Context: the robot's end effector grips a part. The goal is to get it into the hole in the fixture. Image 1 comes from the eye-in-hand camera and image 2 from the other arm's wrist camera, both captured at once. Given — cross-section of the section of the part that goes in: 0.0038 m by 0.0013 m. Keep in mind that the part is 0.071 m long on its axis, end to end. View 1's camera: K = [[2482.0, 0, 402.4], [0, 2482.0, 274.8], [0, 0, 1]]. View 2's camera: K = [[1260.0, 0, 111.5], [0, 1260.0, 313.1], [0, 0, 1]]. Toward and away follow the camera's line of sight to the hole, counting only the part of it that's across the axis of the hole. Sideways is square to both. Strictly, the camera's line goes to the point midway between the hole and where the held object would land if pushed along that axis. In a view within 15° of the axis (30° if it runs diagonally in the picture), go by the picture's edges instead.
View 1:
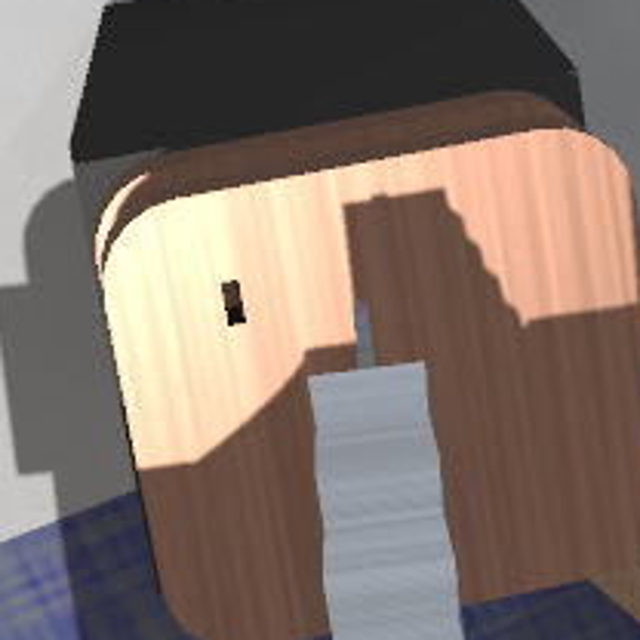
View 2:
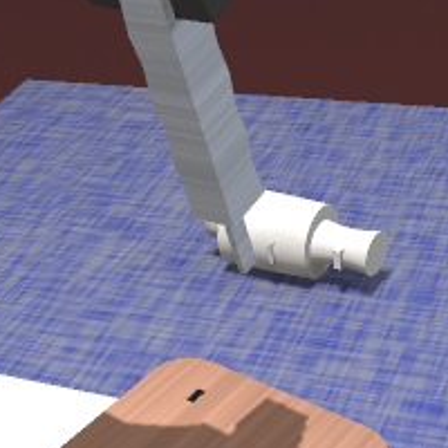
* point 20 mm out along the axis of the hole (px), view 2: (195, 311)
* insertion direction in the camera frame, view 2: [0.05, 0.82, 0.57]
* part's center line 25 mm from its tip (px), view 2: (213, 158)
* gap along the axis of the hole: 30.5 mm
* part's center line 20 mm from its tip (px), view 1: (378, 461)
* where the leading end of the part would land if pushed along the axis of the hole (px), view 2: (245, 399)
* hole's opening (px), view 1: (233, 302)
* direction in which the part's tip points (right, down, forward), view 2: [0.30, 0.70, 0.64]
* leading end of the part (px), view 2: (248, 266)
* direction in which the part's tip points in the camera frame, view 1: [-0.07, -0.50, 0.86]
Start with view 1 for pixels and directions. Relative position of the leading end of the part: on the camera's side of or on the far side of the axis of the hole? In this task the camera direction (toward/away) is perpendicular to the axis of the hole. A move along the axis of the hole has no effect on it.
camera's side
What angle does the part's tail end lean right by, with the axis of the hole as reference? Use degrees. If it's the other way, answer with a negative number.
-11
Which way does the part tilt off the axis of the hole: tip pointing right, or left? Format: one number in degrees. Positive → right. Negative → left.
+11
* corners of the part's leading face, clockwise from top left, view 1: (351, 303), (367, 301), (372, 341), (357, 343)
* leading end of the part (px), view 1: (362, 322)
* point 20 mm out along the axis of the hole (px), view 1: (255, 361)
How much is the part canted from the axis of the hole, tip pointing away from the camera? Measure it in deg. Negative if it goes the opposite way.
-13
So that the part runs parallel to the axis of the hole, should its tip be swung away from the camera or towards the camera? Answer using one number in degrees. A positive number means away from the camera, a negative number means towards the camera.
+13
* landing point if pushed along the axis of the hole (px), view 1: (314, 237)
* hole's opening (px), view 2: (195, 395)
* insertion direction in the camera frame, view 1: [-0.16, -0.24, 0.96]
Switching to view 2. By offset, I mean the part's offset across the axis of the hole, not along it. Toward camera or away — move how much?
1.0 mm away from the camera.
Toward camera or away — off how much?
1.0 mm toward the camera.
